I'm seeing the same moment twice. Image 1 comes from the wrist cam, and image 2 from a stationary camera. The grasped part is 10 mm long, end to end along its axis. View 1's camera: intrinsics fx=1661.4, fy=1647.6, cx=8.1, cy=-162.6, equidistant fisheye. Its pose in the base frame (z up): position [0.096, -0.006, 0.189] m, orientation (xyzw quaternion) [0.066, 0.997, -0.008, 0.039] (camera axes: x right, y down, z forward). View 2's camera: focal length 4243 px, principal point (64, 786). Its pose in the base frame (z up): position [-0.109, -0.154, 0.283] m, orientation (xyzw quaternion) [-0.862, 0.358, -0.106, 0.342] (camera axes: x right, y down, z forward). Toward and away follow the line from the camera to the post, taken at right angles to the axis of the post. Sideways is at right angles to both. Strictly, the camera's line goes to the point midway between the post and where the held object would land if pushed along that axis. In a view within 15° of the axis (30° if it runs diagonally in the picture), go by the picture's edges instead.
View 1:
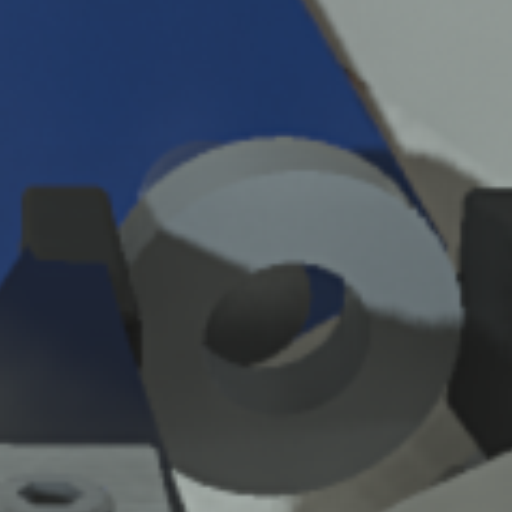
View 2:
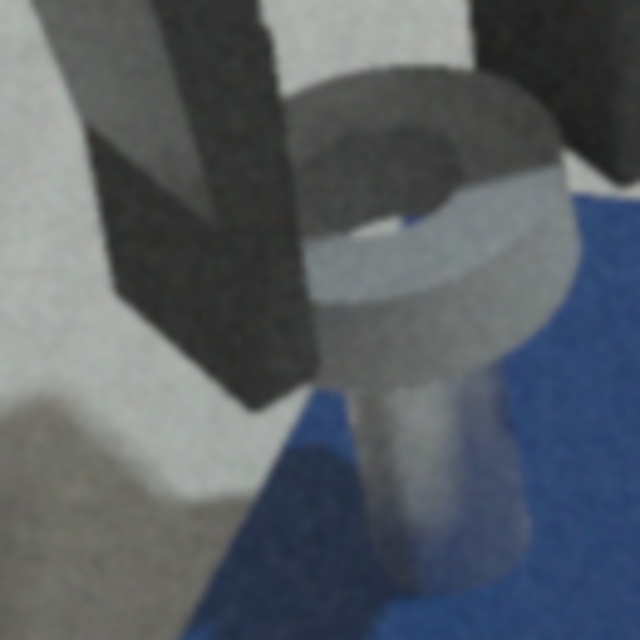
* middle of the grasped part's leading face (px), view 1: (267, 296)
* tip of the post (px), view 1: (236, 301)
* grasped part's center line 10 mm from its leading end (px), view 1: (287, 339)
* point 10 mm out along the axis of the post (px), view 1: (250, 343)
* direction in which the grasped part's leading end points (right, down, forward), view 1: [-0.02, -0.11, 0.99]
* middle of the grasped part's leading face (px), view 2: (397, 272)
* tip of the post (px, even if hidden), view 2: (408, 288)
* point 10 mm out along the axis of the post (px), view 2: (393, 197)
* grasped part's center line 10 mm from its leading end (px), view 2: (378, 181)
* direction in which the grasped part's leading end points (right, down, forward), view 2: [0.22, 0.68, 0.70]
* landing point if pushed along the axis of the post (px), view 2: (404, 311)
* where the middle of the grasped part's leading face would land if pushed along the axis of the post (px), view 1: (261, 279)
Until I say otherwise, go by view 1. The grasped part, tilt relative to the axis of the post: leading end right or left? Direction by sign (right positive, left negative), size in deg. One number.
-1.5
